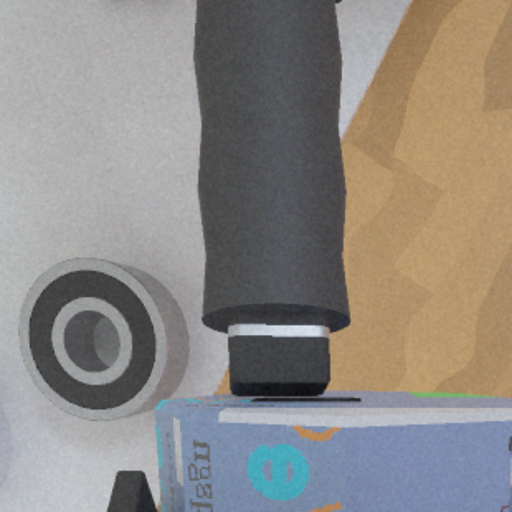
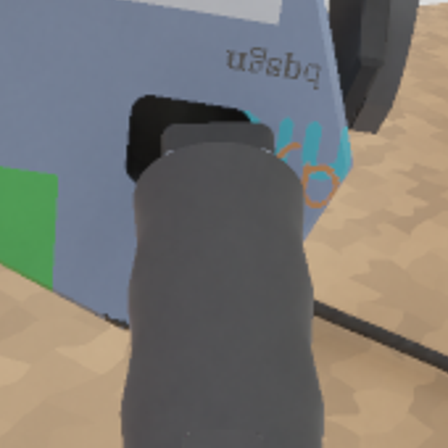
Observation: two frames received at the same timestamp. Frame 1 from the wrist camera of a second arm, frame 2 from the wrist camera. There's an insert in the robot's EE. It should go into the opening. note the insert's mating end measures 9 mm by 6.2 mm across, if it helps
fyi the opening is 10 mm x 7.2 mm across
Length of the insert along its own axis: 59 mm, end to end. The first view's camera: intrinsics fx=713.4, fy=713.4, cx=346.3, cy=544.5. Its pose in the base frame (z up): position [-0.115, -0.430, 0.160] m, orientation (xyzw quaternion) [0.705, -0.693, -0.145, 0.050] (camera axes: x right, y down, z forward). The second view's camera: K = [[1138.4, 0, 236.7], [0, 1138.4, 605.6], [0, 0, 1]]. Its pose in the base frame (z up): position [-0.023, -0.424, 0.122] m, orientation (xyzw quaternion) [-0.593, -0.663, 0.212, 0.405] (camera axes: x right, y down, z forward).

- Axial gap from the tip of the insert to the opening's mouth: 0.9 mm
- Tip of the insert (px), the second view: [218, 156]

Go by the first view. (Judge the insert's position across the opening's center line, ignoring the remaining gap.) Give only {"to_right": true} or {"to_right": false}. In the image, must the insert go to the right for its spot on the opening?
{"to_right": true}

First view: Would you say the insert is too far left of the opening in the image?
Yes
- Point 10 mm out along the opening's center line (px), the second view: [187, 188]

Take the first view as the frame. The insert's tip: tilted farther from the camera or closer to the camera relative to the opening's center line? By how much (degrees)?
15° closer
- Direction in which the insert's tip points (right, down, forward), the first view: [0.03, 1.00, 0.00]

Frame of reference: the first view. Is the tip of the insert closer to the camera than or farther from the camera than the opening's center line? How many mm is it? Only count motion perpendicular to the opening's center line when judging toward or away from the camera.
0.3 mm farther
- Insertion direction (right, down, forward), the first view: [0.00, 0.97, 0.26]
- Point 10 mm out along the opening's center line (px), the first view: [305, 283]
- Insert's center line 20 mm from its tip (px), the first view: [272, 170]
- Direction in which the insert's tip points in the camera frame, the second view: [-0.02, -0.81, 0.59]

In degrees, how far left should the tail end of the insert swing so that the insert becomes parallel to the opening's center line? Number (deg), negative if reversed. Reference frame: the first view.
-1
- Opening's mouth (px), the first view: [306, 399]
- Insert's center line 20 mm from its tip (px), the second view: [221, 316]
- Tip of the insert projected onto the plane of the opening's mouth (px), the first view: [279, 399]
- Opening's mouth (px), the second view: [188, 147]

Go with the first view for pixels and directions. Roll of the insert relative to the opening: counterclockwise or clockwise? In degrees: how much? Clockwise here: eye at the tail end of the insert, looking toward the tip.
9° counterclockwise
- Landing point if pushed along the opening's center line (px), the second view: [218, 153]
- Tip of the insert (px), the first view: [279, 389]
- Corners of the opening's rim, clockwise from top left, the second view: [132, 91], [255, 111], [241, 200], [123, 182]

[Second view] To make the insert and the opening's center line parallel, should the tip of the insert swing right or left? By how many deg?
0°
